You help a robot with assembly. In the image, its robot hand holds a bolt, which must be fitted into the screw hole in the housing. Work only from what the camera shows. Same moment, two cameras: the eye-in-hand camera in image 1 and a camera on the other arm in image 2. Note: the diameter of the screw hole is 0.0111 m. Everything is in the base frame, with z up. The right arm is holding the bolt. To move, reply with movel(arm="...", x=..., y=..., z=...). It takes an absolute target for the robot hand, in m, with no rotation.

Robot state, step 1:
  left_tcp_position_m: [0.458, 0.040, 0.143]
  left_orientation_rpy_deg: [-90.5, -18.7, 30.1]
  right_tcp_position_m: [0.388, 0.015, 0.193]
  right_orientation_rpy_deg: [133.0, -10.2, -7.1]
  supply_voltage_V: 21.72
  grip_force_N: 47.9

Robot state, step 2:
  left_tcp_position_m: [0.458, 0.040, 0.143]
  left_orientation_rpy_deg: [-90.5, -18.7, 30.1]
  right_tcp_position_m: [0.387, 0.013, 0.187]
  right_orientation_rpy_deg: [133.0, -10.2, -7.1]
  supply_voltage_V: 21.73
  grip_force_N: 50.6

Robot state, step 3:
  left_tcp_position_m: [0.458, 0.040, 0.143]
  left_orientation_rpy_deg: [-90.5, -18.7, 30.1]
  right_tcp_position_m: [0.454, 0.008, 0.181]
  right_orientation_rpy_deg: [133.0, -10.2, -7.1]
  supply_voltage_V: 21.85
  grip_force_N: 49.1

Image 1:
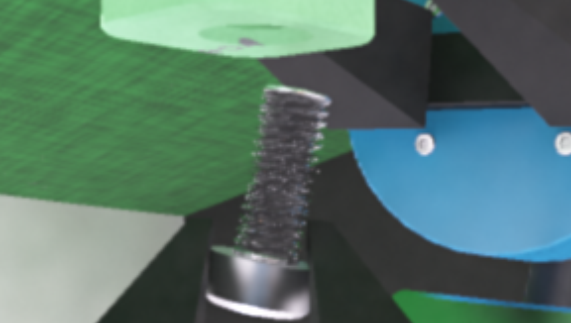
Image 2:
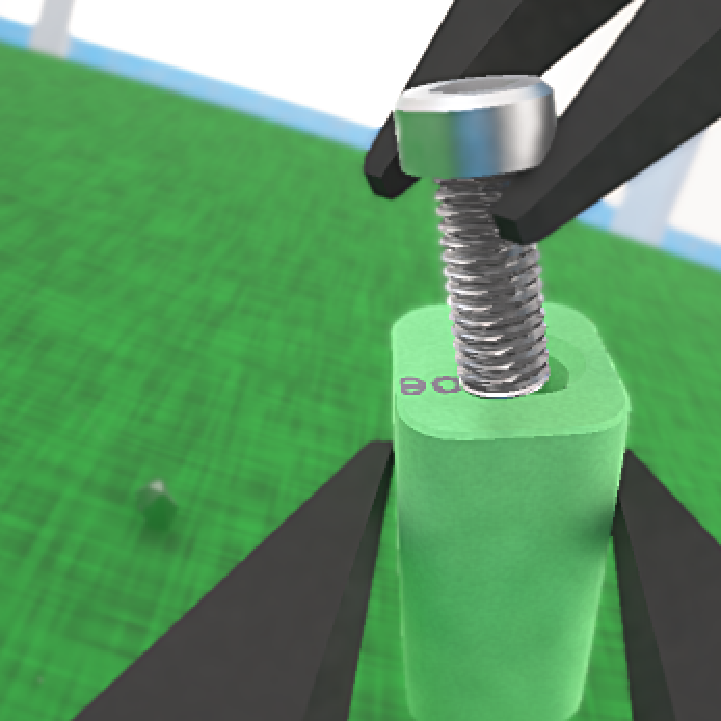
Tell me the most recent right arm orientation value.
[133.0, -10.2, -7.1]
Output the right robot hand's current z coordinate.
0.181
